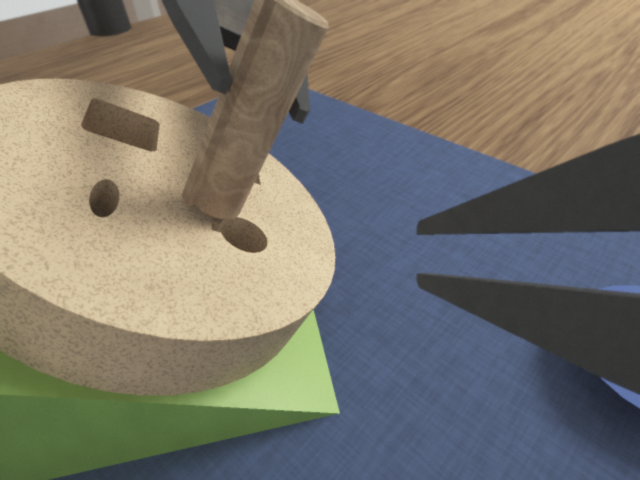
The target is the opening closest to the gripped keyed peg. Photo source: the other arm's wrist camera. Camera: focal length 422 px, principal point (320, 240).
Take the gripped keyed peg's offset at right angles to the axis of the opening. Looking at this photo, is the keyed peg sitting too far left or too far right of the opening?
It's sitting too far left.

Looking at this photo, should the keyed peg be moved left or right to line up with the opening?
It should be moved right.

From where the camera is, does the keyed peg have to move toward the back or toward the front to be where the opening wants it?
front

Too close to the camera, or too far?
Too far.

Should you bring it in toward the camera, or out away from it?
In toward the camera

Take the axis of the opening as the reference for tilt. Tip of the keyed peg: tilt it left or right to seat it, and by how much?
Left by 2°

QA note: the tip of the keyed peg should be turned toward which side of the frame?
Left

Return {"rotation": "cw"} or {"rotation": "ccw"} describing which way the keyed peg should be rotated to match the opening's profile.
{"rotation": "cw"}
